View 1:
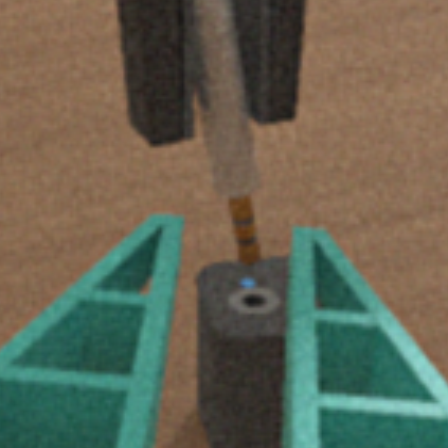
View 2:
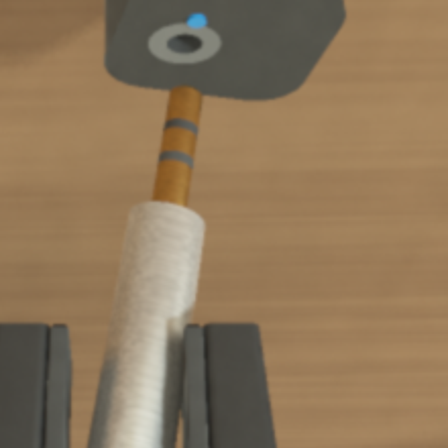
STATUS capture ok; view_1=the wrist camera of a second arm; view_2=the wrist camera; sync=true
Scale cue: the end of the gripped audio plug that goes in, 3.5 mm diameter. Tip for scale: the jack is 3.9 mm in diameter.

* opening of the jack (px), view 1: (254, 300)
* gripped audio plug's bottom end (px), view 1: (250, 261)
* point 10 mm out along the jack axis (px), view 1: (254, 245)
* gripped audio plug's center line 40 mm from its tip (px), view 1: (208, 25)
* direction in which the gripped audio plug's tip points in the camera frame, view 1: [0.15, 0.78, 0.60]
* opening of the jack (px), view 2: (184, 43)
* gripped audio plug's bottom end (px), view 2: (186, 91)
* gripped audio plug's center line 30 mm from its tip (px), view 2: (138, 399)
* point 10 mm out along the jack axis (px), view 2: (188, 127)
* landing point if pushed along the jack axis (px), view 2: (184, 37)
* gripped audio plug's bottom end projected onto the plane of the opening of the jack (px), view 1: (250, 297)

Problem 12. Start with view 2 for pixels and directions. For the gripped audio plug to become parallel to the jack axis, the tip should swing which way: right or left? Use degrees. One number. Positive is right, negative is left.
-10.1

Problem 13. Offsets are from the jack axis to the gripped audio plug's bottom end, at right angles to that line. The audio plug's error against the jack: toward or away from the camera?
Toward

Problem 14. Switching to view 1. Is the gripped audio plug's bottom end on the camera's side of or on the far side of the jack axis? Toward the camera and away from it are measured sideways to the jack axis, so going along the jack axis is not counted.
far side

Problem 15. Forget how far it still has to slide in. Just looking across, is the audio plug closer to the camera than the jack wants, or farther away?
farther away

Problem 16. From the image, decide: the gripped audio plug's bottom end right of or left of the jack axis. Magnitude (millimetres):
left, 0.6 mm
